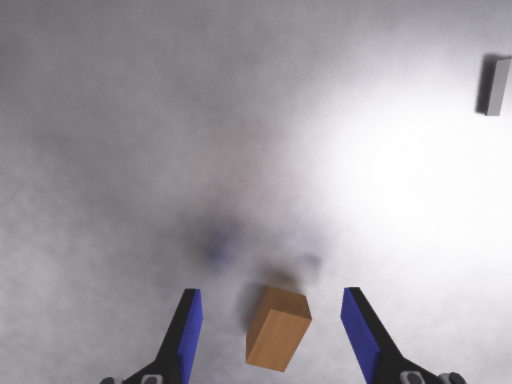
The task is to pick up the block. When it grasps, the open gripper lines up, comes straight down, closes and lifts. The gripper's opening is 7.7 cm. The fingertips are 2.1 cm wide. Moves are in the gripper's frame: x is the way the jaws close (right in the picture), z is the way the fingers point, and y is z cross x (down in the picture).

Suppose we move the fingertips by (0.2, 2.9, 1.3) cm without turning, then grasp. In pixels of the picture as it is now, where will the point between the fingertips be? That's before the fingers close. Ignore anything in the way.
(272, 324)

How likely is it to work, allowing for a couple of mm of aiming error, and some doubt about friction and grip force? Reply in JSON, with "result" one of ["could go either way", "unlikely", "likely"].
{"result": "likely"}

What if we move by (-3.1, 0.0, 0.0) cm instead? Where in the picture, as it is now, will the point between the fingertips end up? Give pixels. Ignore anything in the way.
(216, 303)
